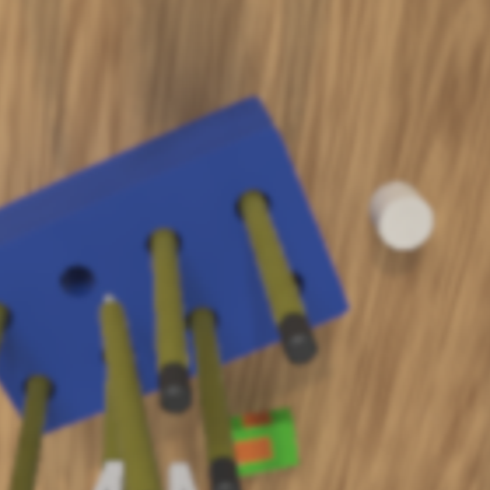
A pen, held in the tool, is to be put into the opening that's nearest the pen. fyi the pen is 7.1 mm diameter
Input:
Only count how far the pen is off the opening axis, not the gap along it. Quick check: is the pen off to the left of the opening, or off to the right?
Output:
It's off to the right.

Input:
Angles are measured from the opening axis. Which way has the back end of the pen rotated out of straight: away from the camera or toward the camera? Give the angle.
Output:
Toward the camera, 4°

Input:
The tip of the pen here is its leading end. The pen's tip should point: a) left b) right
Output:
b

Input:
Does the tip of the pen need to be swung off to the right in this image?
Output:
Yes.

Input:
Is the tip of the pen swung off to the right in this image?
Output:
No.
